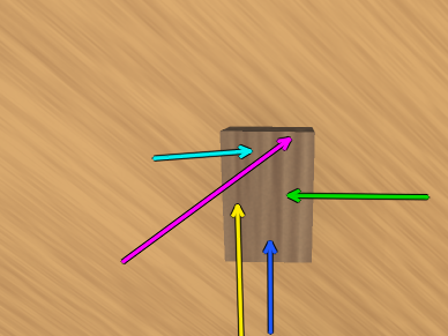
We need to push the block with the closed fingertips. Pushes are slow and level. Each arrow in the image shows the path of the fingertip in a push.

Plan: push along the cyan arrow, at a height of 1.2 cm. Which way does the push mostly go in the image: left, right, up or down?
right

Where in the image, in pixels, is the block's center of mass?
(269, 192)

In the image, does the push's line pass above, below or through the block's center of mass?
Above it

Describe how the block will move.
It slides, and turns clockwise by about 25° (seen from above).
